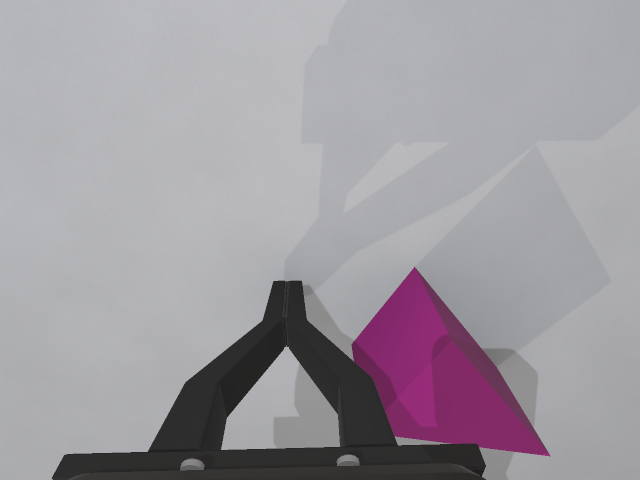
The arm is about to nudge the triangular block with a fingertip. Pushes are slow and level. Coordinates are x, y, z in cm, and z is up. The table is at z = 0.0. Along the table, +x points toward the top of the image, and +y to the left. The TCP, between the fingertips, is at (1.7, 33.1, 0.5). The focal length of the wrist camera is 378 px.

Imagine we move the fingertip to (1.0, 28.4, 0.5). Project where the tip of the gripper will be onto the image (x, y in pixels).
(404, 308)

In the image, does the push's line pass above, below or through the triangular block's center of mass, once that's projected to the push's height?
Above it

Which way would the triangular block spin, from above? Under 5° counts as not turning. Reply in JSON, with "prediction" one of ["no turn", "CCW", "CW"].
{"prediction": "CW"}
